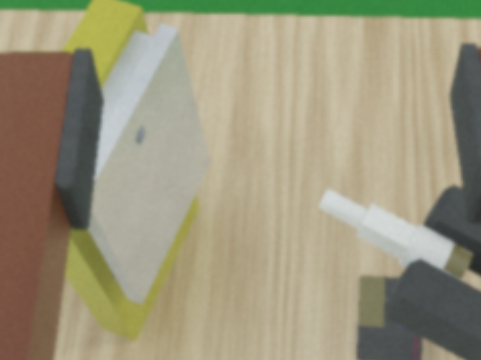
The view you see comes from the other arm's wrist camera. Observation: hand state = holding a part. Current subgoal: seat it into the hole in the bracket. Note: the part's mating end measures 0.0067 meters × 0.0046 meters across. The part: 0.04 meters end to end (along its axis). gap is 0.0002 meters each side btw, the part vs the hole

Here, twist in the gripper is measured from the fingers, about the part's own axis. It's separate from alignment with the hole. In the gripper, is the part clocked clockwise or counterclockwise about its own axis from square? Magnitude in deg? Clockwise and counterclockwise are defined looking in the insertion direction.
Can't tell exactly from this view: probably between 32° clockwise and 6° counterclockwise. A closer look or another angle would help.

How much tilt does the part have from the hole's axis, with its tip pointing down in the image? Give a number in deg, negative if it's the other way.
-8

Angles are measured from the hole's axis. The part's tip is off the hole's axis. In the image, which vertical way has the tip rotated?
Up

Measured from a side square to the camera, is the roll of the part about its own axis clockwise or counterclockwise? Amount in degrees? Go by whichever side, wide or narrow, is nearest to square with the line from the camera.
Unclear from this view: somewhere between 53° clockwise and 16° clockwise. A closer look or another angle would help.

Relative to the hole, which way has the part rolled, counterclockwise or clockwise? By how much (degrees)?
Hard to tell from this view: somewhere between 12° clockwise and 26° counterclockwise. A closer look or another angle would help.

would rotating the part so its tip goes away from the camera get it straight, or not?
yes

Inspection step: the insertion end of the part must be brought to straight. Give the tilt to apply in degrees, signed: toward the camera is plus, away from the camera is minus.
-6°

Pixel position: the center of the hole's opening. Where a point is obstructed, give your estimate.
(140, 135)

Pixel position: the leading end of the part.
(323, 198)

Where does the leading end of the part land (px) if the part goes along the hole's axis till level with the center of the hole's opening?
(139, 132)
